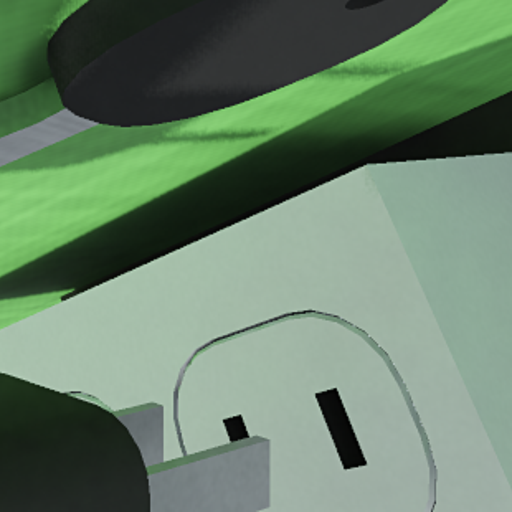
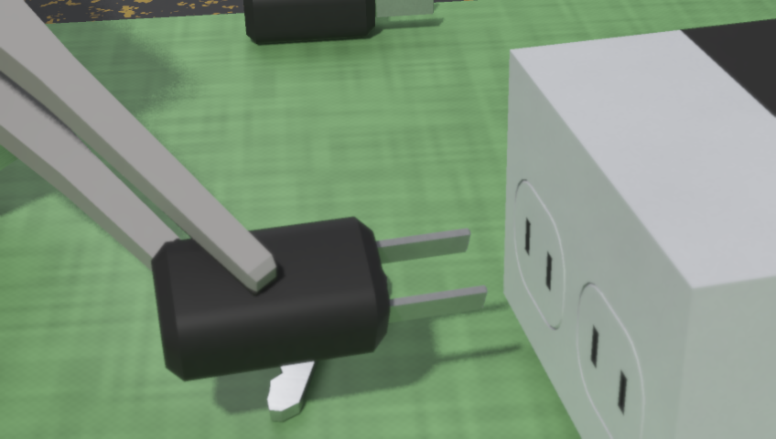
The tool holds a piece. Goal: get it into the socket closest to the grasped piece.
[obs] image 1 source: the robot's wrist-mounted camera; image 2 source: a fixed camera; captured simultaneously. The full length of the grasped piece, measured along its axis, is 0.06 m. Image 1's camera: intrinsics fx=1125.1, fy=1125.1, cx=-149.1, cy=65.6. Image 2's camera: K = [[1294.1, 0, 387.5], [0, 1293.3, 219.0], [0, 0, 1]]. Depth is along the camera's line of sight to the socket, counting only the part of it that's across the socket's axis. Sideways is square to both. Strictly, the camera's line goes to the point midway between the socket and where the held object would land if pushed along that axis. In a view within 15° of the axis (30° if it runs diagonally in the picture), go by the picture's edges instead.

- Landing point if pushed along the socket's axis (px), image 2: [537, 259]
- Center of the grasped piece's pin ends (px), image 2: [476, 267]

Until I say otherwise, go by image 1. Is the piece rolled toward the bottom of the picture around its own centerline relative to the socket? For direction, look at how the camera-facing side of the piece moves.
Yes

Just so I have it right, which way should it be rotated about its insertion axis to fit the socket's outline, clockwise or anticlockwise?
Anticlockwise
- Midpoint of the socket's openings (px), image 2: [538, 253]

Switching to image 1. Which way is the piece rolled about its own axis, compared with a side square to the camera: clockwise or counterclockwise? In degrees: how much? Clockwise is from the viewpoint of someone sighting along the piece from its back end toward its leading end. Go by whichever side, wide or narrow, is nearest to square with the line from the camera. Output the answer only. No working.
Clockwise, 28°

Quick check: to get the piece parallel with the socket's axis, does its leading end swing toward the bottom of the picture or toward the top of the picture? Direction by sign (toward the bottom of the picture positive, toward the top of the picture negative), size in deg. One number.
0
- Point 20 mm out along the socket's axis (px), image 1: [160, 479]
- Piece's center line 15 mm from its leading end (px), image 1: [103, 481]
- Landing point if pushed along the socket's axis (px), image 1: [285, 429]
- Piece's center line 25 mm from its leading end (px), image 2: [346, 286]
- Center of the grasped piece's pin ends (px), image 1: [210, 450]
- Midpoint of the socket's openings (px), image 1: [290, 440]
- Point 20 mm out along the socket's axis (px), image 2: [435, 268]

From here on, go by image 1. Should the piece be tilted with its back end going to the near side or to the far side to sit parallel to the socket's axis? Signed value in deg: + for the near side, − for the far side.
0
